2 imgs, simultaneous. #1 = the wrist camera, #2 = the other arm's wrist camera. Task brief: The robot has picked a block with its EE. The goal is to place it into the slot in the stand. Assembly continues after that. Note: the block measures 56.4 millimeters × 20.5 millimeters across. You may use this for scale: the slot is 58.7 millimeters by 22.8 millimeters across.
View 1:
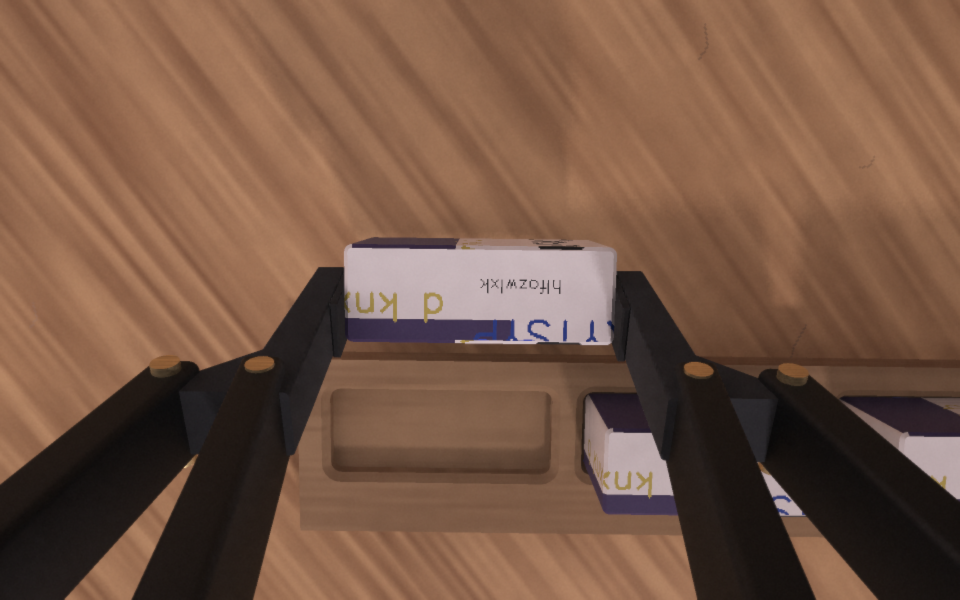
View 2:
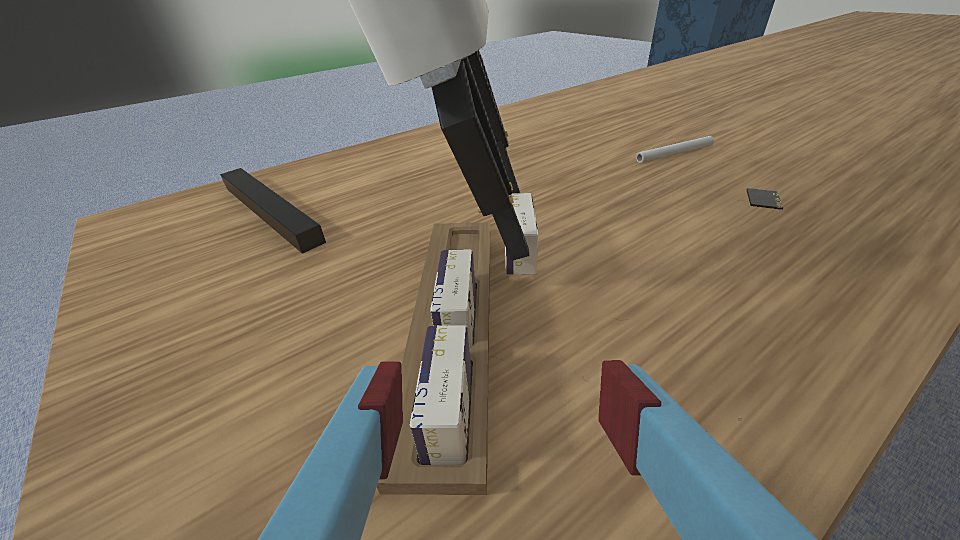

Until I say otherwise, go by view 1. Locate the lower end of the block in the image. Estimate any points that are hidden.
[480, 279]

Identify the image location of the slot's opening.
[440, 434]

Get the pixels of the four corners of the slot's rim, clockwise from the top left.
[328, 390], [553, 393], [551, 477], [329, 474]

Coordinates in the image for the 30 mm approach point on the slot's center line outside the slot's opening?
[433, 476]

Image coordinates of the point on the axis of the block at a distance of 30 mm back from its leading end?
[480, 294]

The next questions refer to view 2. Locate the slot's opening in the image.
[463, 248]

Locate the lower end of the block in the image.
[519, 250]

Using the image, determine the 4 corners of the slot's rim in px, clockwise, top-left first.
[451, 228], [479, 227], [477, 272], [444, 272]

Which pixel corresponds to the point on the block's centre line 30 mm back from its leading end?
[519, 214]

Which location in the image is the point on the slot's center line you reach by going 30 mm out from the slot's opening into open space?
[460, 213]

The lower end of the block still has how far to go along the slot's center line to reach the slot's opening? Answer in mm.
3 mm

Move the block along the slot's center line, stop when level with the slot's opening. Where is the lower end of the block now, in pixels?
[519, 254]

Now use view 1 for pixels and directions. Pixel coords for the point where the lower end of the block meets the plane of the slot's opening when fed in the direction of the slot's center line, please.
[480, 278]

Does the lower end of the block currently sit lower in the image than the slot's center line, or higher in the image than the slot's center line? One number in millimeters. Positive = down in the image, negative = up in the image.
-41

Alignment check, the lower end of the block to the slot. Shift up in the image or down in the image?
down
